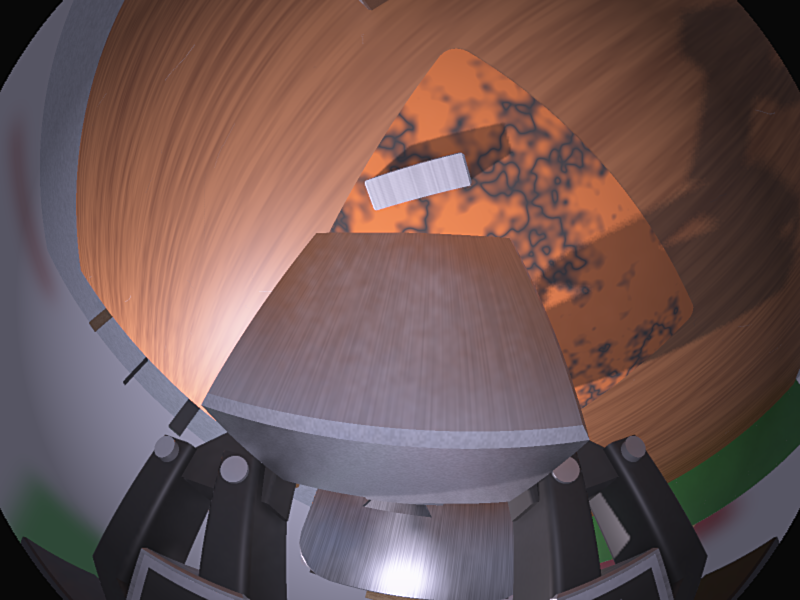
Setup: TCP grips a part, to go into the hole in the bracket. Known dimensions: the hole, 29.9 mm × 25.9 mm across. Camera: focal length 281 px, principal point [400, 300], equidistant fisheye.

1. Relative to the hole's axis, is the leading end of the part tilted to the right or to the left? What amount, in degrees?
Right, 1 deg
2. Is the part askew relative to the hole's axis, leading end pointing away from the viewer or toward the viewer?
Away
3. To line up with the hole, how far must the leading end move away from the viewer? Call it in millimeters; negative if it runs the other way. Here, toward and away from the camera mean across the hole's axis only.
4.9
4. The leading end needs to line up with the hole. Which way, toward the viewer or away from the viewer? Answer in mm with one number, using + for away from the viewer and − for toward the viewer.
4.9
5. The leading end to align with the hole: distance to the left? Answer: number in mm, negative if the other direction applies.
2.4
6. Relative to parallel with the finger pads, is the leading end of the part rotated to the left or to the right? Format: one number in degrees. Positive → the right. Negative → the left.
2
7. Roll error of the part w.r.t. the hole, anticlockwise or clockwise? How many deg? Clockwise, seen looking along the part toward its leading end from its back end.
Anticlockwise, 4 deg
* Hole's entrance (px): [400, 495]
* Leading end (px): [406, 483]
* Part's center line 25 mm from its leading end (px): [405, 462]
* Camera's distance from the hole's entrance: 13.2 cm
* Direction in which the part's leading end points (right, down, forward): [0.03, 0.78, 0.62]
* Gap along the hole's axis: 28.0 mm
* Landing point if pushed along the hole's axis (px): [405, 505]
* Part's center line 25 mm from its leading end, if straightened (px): [407, 453]
